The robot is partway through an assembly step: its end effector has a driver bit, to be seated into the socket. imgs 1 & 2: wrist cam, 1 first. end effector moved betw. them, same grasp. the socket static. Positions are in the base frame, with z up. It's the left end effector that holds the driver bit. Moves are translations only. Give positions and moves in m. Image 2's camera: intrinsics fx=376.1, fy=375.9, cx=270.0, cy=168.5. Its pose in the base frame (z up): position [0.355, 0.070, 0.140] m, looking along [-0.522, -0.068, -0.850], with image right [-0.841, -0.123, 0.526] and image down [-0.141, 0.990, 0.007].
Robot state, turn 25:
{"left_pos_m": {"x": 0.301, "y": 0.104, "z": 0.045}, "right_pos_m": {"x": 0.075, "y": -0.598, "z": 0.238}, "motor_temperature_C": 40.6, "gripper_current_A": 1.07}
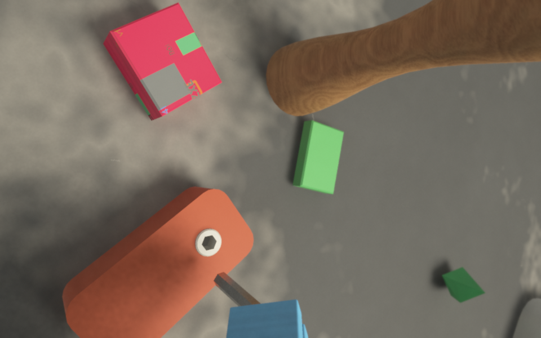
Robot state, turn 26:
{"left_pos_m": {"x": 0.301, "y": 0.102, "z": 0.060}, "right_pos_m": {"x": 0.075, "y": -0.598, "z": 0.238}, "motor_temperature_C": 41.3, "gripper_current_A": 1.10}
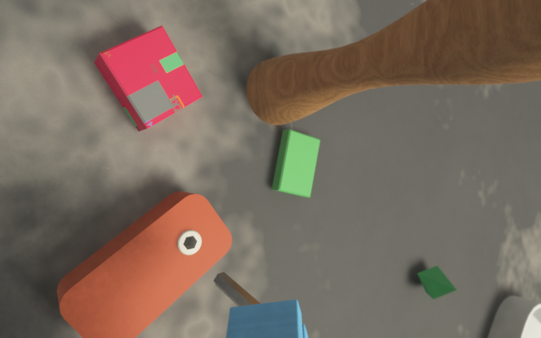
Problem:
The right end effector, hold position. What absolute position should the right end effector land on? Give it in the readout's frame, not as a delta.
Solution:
{"x": 0.075, "y": -0.598, "z": 0.238}
